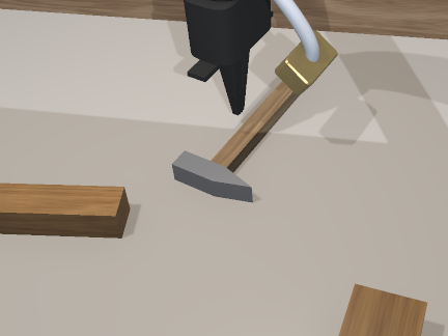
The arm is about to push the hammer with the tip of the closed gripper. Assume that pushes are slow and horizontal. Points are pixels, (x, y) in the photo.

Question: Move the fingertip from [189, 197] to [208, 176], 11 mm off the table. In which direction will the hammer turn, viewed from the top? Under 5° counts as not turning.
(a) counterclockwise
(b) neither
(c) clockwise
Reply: b
